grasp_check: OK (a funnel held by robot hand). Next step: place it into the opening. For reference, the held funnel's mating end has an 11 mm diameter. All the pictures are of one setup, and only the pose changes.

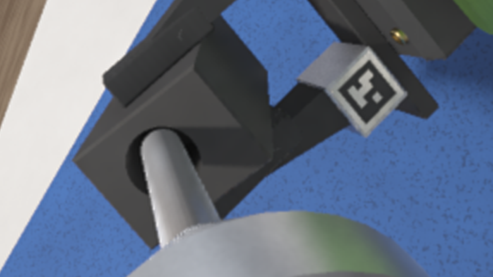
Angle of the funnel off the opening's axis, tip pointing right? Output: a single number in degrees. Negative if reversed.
-17

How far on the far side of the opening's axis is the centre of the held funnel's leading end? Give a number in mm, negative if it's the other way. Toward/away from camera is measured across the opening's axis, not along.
-4.0

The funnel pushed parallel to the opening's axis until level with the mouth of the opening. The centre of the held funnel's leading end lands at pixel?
(162, 145)

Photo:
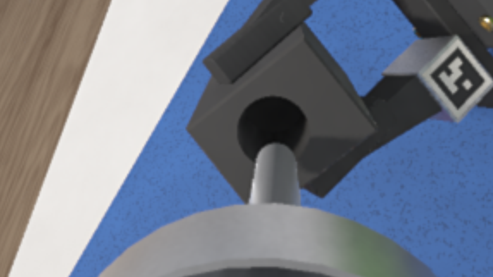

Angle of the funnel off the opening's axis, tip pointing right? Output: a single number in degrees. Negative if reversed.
1

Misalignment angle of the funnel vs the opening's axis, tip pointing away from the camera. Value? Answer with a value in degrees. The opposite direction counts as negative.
-3

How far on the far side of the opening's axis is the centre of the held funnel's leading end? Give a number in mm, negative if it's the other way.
5.0

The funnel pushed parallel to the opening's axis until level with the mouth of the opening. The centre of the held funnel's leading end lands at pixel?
(276, 153)
